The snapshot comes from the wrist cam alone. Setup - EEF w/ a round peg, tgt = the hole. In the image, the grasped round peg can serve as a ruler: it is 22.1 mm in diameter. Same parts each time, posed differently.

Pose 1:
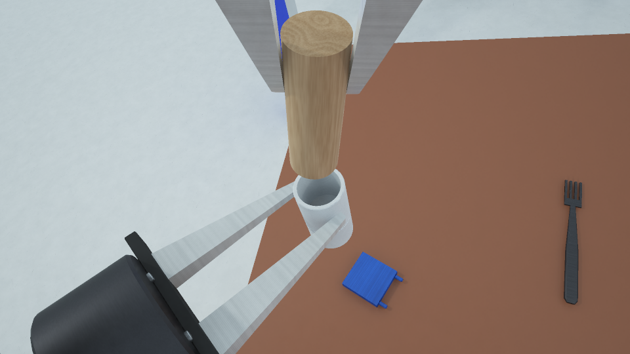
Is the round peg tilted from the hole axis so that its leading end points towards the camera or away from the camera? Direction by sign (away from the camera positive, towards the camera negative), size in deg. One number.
3
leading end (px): [313, 158]
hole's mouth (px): [318, 186]

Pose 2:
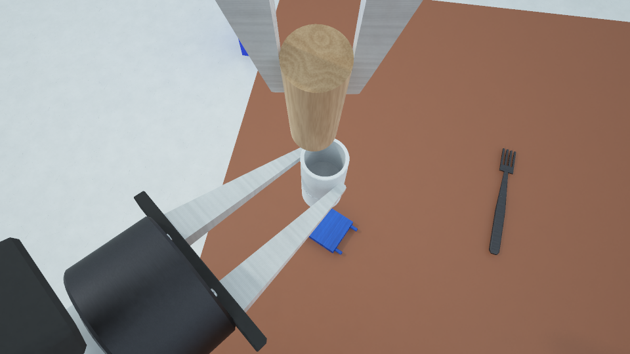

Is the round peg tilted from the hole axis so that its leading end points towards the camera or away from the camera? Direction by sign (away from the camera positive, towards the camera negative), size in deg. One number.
13
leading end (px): [313, 129]
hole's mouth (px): [324, 157]

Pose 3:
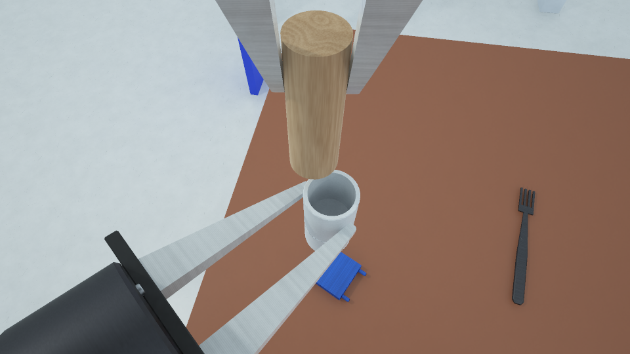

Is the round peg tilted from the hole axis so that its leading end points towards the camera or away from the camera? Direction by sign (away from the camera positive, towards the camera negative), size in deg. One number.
-3
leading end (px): [313, 158]
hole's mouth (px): [331, 193]

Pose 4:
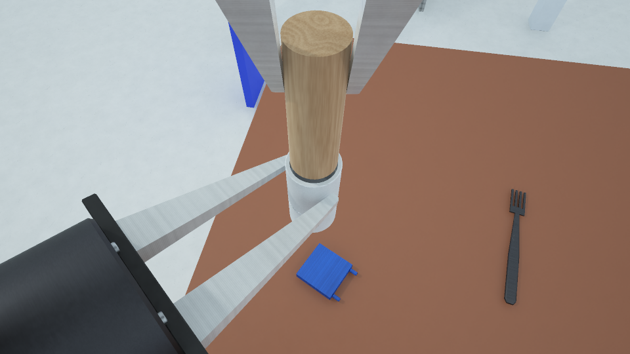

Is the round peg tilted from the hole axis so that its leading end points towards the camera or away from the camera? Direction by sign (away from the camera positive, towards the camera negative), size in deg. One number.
0
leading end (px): [313, 158]
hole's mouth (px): [313, 162]

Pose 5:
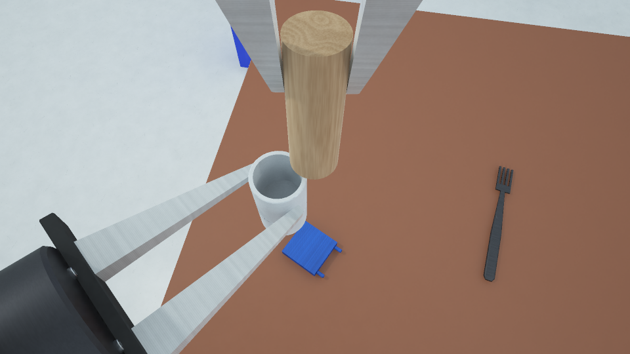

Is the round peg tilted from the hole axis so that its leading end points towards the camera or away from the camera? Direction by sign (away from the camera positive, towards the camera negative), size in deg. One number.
-7
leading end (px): [313, 158]
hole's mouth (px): [277, 176]

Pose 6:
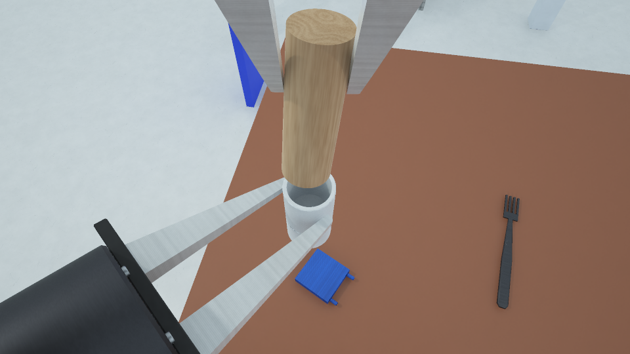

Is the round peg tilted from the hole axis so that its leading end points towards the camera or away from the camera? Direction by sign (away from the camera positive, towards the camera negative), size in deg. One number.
-8
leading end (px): [306, 168]
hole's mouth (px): [309, 186]

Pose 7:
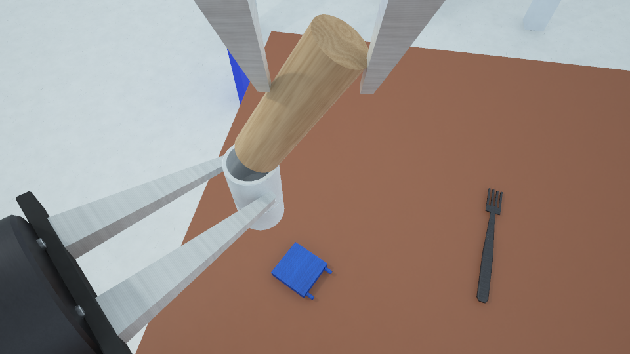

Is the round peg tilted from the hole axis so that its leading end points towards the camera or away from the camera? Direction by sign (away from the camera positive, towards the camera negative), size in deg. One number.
9
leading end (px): [258, 150]
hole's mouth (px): [250, 161]

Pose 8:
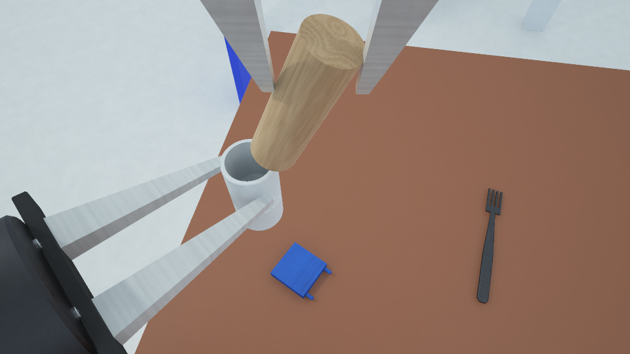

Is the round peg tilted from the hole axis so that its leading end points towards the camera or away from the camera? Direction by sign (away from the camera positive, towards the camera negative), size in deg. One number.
9
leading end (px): [274, 150]
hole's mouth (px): [248, 160]
